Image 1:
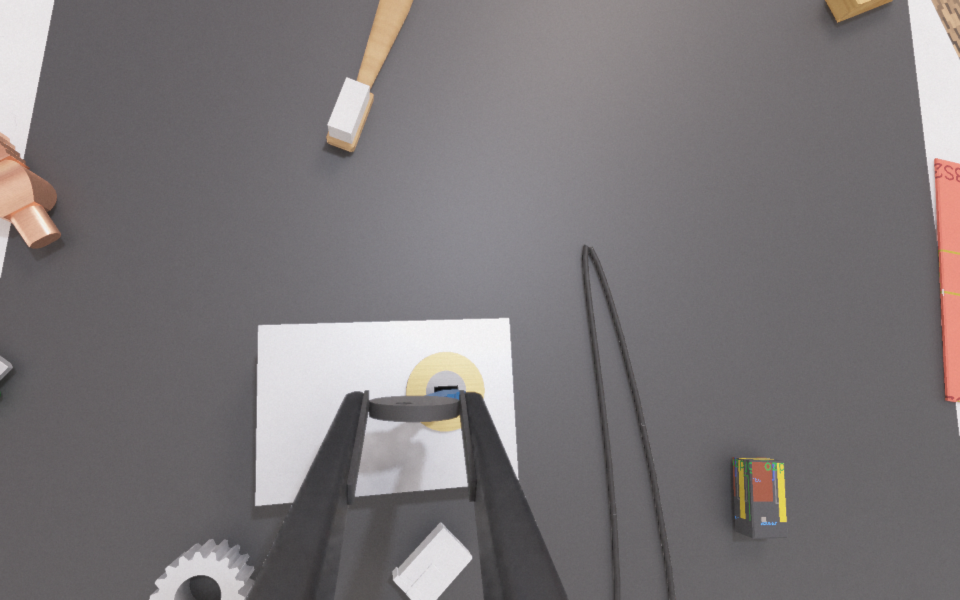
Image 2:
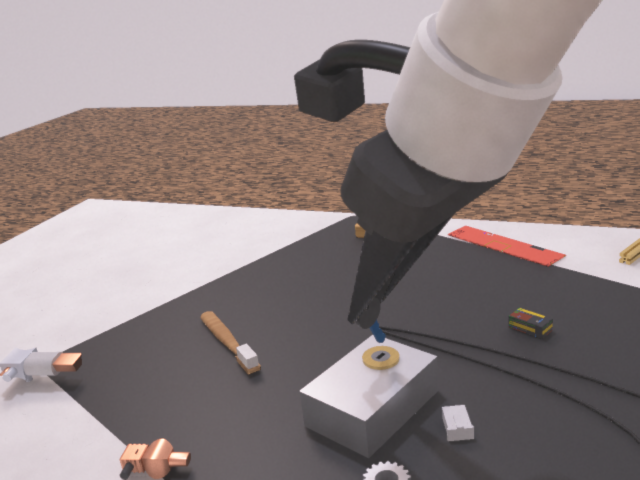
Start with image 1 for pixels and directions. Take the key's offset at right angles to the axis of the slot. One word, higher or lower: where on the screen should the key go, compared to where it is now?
higher

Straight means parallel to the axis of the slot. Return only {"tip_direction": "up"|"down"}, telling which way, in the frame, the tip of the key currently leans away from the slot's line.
{"tip_direction": "up"}

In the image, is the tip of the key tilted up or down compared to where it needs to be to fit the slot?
up

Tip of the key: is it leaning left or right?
Right.

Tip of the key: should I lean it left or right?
Left.

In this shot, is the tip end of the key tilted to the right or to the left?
It's tilted to the right.

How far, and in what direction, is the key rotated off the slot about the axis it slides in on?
4 degrees clockwise

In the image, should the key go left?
Yes

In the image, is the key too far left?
No

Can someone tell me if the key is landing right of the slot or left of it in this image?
It's landing right of it.
